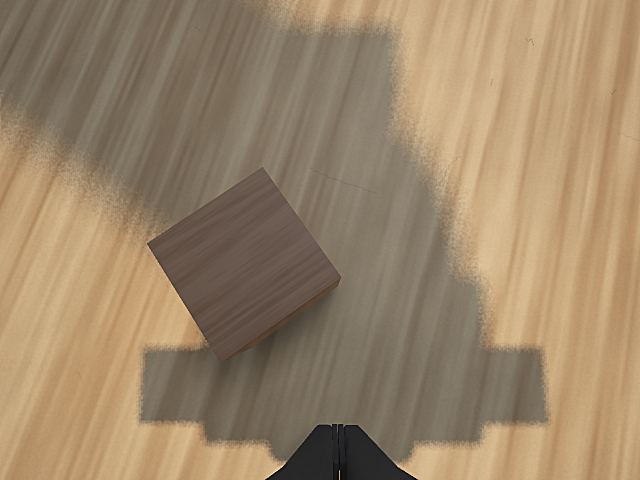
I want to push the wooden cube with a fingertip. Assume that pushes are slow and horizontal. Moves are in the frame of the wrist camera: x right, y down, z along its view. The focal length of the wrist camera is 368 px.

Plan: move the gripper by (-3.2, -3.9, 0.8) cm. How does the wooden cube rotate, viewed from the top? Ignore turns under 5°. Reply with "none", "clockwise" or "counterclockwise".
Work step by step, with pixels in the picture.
The push goes from (337, 434) to (235, 297).
In the picture, it goes mostly up.
The center of mass is at (256, 268). Projected to the push's height, it's at (263, 272).
The push's line passes left of the center of mass.
Pushing up, left of the center of mass, turns it clockwise.
Answer: clockwise
